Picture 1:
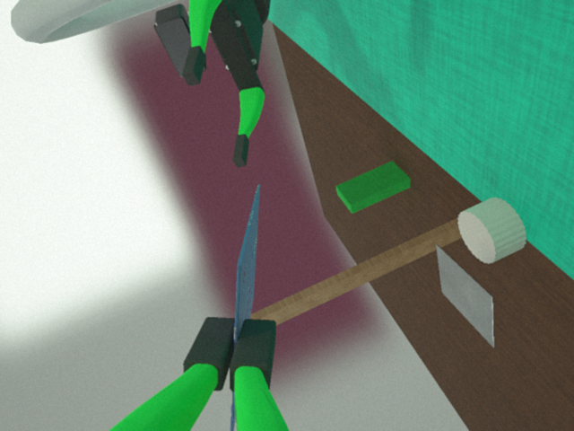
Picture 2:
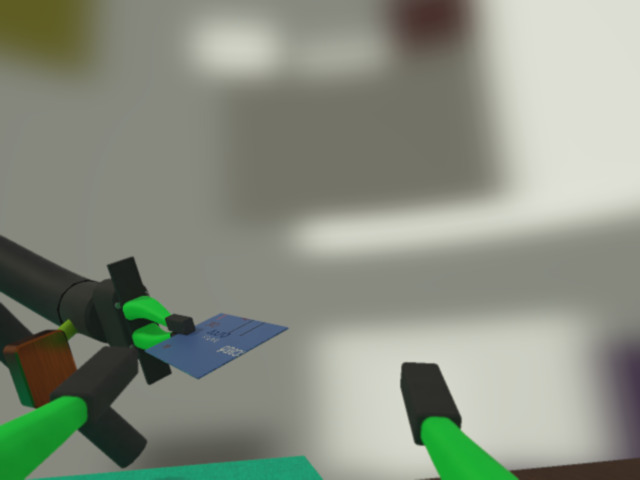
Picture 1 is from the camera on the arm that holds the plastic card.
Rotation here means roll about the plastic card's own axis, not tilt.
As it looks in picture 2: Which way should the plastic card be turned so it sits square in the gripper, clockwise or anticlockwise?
clockwise
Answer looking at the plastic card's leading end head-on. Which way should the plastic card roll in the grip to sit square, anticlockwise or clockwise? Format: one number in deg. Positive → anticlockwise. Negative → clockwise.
-2
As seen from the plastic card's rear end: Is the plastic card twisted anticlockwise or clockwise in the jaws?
clockwise
